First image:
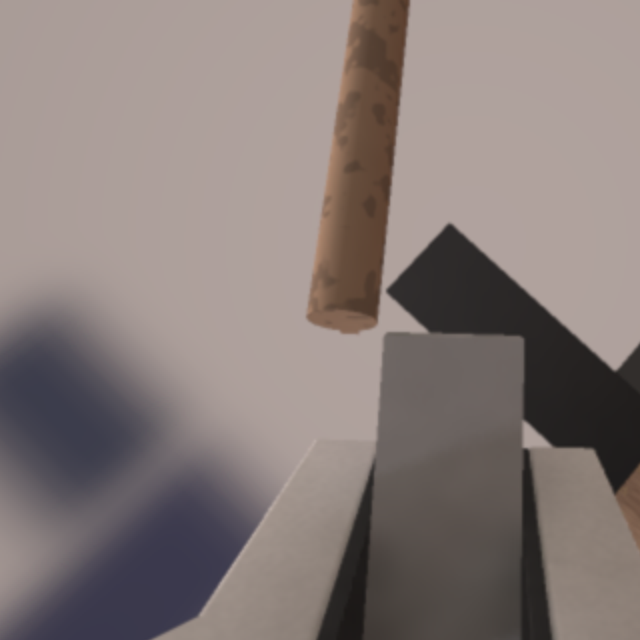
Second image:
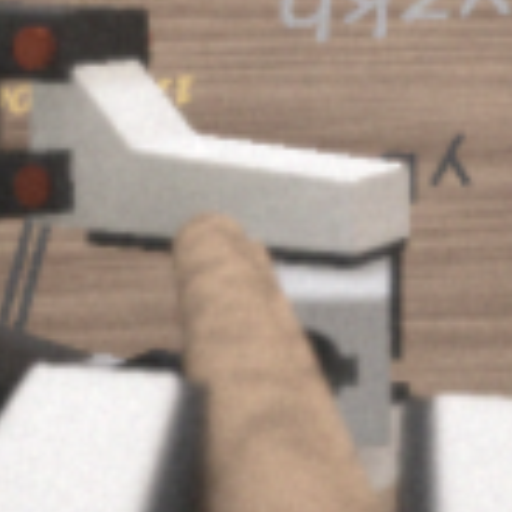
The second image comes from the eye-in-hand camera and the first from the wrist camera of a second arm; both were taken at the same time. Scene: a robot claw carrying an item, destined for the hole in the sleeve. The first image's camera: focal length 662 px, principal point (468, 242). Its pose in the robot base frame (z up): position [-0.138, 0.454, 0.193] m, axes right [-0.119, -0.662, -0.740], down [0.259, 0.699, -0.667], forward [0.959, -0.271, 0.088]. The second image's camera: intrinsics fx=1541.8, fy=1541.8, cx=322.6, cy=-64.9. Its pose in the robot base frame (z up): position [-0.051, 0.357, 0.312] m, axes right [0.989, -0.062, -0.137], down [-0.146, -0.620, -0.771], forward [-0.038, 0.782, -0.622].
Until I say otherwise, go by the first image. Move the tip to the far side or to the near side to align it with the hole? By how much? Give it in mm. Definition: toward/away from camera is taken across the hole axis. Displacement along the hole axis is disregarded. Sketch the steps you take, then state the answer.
The first image: tip at (342, 320), hole at (456, 343)
The second image: tip at (210, 250), hole at (301, 371)
Let g be the gap along the axis, d the offset away from the first image's camera, and s the offset to the right in the first image
s ≈ -12.1 mm
In the first image it looks 1.8 mm out along the axis: 0.99 g - 0.12 d - 0.01 s = 1.8
In the second image it looks -10.4 mm across the axis (right is positive): 0.94 d + 0.33 s = -10.4
Solving: g = 0.9 mm, d = -6.8 mm
Answer: Far side, 6.8 mm
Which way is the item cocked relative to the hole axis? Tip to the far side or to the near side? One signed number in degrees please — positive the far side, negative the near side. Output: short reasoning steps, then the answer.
Tip at (342, 320)
30 mm back along its center line: (372, 78)
If it were straight, that would be at (364, 54)
The difference has a component of 21.2 px to the far side
At about 4.46 px/mm, that's 21.2 / 4.46 = 4.8 mm
Its rear end leans asin(4.8 / 30) = 9° that way, so its tip points to the near side
Answer: -9
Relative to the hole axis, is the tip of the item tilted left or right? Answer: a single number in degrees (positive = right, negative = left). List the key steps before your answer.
Tip at (342, 320)
30 mm back along its center line: (372, 78)
If it were straight, that would be at (364, 54)
The difference has a component of 6.1 px right
At about 8.76 px/mm, that's 6.1 / 8.76 = 0.7 mm
Its rear end leans asin(0.7 / 30) = 1° that way, so its tip points left
Answer: -1
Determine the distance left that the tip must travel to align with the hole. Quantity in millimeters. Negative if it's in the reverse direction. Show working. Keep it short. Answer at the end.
Tip at (342, 320), hole at (456, 343)
Gap along the axis ≈ 0.9 mm
Pushed straight in, it lands at (341, 329)
Its miss has a component of 115.3 px left
Scale that way ≈ 9.52 px/mm
Offset = 115.3 / 9.52 = 12.1 mm
Answer: -12.1
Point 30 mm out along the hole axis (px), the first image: (465, 98)
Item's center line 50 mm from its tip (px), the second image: (250, 408)
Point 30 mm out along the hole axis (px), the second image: (278, 481)
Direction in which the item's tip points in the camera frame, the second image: [-0.12, 0.02, 0.99]
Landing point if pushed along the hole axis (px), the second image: (211, 249)
